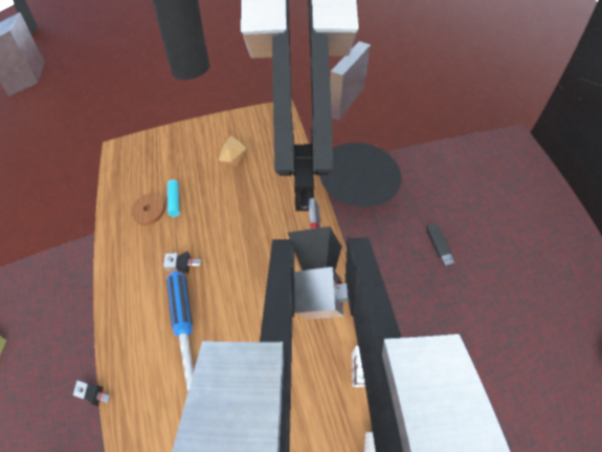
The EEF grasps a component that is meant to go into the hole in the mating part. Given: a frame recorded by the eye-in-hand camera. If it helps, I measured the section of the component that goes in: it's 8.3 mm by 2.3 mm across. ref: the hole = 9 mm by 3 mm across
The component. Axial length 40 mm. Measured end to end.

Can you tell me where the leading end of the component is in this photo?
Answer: (314, 203)

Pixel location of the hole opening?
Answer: (304, 199)

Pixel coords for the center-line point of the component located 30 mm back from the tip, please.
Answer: (319, 285)

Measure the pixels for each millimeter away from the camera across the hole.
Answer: 1.9

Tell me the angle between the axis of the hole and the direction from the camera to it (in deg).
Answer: 47°

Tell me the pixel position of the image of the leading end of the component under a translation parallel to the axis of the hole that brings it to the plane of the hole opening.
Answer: (313, 199)

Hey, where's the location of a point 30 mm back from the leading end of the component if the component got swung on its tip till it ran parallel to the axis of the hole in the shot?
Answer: (317, 275)

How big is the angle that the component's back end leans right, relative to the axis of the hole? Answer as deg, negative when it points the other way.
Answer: 1

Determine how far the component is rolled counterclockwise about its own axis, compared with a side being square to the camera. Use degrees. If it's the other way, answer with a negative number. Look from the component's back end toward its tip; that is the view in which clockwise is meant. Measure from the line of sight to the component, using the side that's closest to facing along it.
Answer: 13

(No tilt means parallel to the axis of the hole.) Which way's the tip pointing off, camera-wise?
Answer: Toward the camera.

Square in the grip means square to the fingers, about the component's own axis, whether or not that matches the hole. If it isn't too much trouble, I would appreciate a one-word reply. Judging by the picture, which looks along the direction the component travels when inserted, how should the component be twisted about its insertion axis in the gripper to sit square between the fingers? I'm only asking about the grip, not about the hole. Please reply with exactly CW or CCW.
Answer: CW

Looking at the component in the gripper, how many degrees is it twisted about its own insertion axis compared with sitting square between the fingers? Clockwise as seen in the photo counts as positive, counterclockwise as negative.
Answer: -16°

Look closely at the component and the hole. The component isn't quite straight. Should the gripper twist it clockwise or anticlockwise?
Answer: clockwise

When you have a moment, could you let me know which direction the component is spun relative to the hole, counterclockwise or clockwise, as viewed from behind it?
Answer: Counterclockwise
